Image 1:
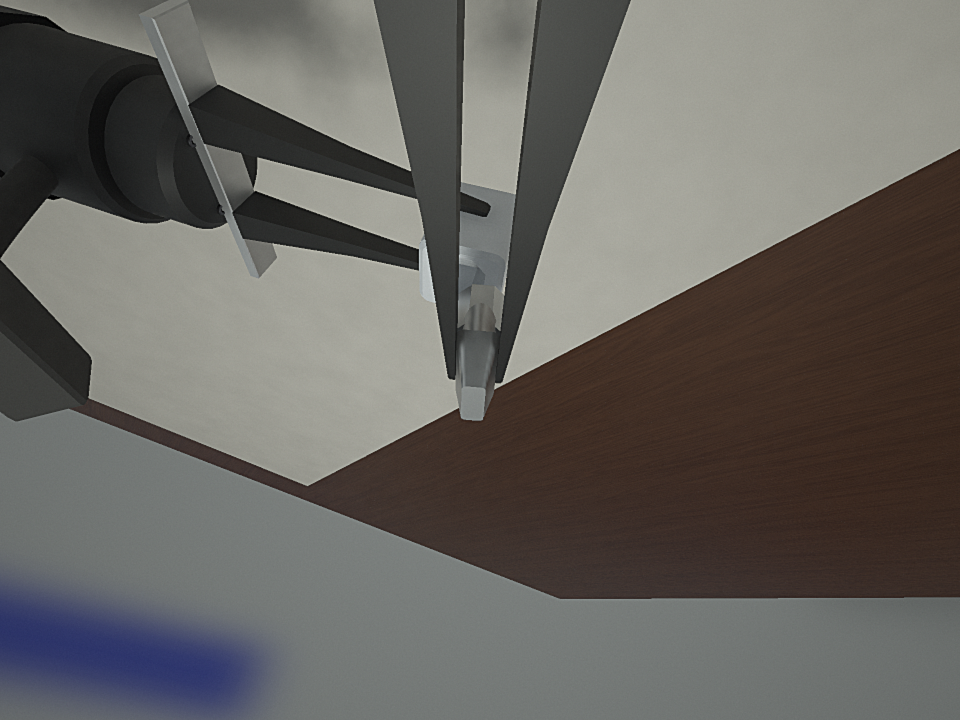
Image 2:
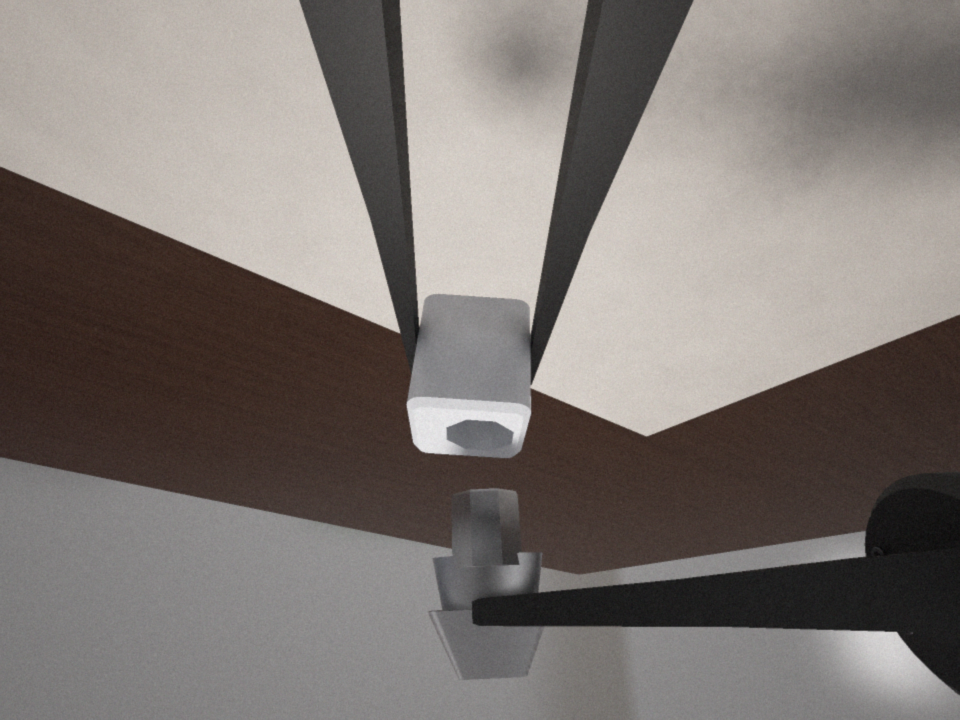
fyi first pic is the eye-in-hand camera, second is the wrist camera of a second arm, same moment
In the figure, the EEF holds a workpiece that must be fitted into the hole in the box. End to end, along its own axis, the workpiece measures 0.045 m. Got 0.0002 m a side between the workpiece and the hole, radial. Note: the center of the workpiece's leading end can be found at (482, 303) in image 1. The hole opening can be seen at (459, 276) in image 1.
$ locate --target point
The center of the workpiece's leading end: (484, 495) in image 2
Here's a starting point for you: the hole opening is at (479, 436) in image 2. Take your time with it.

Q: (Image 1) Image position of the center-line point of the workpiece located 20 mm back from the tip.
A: (478, 343)
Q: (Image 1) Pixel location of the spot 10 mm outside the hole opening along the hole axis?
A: (453, 294)
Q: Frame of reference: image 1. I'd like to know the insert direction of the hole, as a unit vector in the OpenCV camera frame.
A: [0.22, -0.79, 0.57]
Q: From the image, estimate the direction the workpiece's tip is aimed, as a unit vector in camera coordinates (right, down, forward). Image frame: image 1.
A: [0.07, -0.75, 0.65]
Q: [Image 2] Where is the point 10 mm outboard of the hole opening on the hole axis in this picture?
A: (477, 468)
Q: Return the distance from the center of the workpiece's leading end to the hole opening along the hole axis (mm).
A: 14
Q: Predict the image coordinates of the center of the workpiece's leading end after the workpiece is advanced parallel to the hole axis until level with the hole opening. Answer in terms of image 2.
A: (486, 452)
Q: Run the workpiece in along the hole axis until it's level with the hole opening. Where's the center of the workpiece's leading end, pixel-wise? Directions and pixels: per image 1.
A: (489, 278)
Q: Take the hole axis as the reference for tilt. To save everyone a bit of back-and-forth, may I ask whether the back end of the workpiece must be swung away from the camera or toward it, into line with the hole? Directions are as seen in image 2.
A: Toward
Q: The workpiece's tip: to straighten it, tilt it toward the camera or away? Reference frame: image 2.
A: Away, by 9°.
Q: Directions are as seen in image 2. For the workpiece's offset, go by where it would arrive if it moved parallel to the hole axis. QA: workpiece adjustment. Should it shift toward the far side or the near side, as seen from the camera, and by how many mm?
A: Near side, 12 mm
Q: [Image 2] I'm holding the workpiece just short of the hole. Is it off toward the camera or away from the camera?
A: It's off away from the camera.
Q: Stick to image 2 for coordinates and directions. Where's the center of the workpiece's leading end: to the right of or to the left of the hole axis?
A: right
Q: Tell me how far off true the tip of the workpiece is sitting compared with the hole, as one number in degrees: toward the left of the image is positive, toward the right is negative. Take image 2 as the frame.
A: 6°
